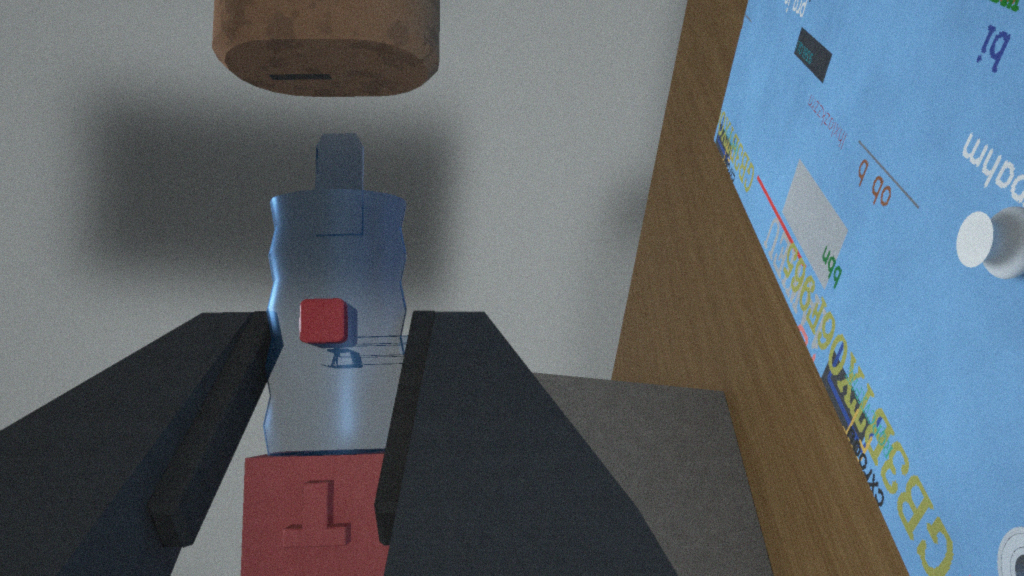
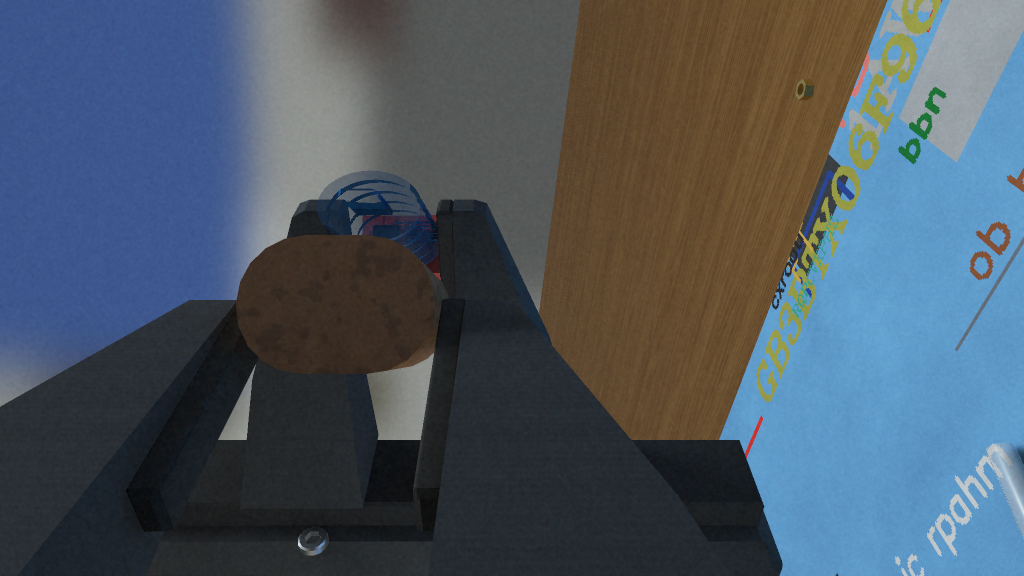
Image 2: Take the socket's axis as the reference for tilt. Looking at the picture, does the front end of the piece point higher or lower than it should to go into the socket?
higher

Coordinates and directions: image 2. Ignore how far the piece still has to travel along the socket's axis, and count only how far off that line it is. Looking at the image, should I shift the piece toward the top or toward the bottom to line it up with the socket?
Shift it toward the bottom of the image.

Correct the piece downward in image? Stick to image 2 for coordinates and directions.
Yes

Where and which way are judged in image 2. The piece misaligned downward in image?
No
